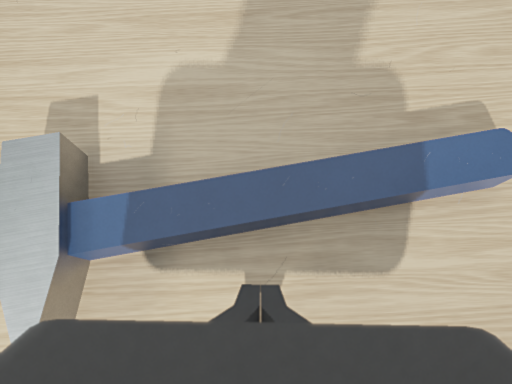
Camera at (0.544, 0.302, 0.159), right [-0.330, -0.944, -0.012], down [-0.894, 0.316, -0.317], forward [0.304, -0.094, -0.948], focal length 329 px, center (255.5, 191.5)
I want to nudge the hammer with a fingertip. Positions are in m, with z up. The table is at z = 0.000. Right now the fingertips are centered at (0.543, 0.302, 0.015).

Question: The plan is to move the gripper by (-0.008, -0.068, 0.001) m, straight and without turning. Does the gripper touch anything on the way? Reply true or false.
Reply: false

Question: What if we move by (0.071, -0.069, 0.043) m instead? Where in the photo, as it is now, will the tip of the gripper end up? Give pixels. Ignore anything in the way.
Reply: (368, 53)
